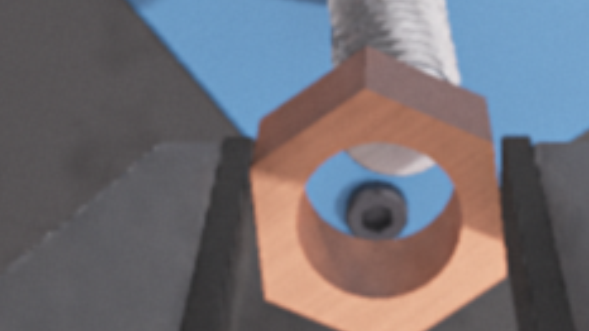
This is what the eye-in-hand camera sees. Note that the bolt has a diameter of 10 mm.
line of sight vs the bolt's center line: 31 deg
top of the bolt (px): (398, 121)
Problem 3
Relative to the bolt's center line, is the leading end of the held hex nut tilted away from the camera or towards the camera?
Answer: away
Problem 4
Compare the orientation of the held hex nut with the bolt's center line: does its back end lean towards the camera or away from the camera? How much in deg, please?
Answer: 9 deg towards
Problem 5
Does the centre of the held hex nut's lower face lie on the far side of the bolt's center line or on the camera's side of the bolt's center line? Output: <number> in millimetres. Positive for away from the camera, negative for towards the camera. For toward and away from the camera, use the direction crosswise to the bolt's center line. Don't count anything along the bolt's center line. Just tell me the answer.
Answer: 0.0
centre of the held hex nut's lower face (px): (379, 168)
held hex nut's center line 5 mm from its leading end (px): (379, 198)
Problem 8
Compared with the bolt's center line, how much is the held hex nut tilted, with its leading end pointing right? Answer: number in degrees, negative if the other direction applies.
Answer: 2
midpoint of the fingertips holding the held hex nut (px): (377, 176)
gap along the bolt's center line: 5.9 mm
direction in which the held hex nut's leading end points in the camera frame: [-0.02, -0.16, 0.99]
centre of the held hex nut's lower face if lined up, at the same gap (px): (403, 165)
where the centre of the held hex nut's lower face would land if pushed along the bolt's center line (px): (375, 124)
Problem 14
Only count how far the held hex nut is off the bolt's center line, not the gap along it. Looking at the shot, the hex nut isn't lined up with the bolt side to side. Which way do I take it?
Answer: Right
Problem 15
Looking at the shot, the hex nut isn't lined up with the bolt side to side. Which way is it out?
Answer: Left
